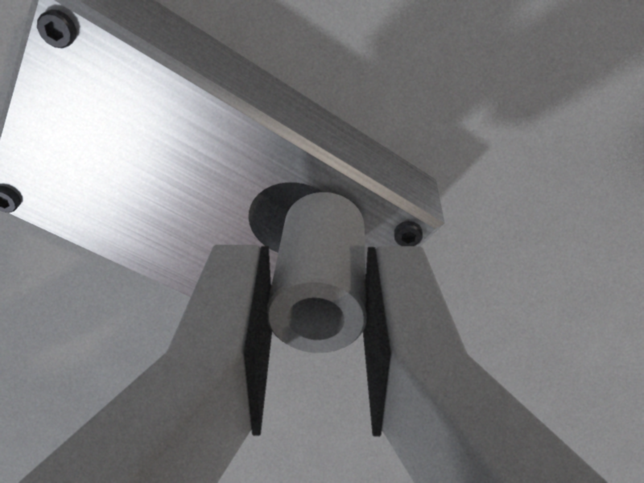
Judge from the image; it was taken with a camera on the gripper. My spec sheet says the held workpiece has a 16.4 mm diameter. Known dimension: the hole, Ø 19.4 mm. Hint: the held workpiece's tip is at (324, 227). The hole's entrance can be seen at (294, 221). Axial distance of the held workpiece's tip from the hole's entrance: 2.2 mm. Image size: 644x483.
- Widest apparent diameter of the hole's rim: 92 px
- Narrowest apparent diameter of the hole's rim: 73 px
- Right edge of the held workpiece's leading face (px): (363, 232)
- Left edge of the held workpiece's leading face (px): (285, 221)
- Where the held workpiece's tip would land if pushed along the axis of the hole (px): (325, 221)

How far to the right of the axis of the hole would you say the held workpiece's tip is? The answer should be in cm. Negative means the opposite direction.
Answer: 0.64

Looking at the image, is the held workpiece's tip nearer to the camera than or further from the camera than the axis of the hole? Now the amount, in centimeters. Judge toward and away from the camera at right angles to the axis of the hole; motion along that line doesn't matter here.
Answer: Nearer, 0.12 cm

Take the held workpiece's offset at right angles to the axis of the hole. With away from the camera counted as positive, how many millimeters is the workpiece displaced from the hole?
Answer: -1.2 mm

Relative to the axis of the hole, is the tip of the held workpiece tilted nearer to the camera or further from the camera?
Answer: Further
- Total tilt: 4.8°
